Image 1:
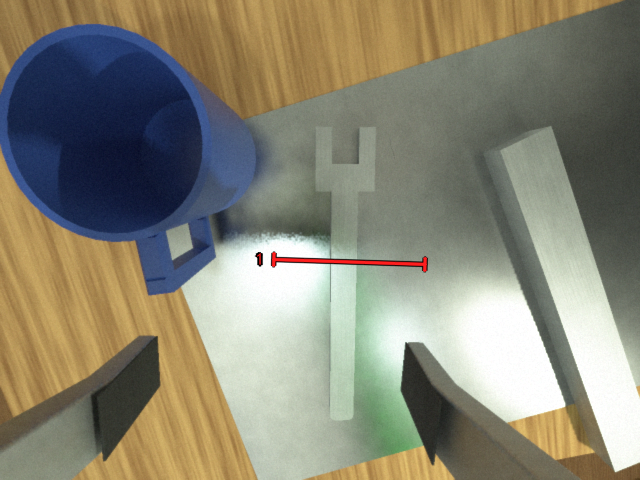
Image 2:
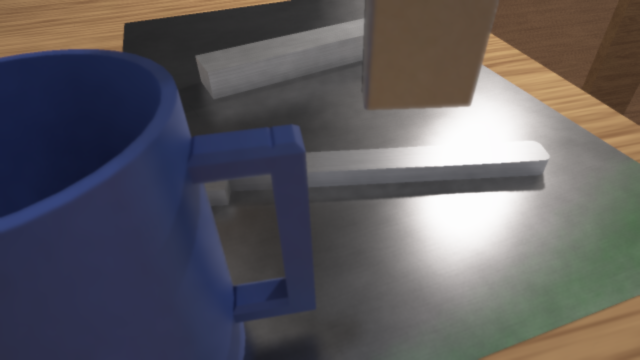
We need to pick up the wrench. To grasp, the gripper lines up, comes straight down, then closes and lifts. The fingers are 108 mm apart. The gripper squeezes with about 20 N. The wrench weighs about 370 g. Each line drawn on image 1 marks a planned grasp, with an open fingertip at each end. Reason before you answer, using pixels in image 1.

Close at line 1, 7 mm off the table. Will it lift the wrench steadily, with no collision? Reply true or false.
Open fingertips: [273, 259] and [424, 264]
Way in: clear.
The fingers overlap it by 4 mm from their tips.
Width at the pads: 18 mm
Once gripped, the pads press on it head-on.
Weight: about 370 g
Center of mass: [343, 270], 7 mm horizontally from the middle of where it's gripped
The pads can hold that.
Answer: true
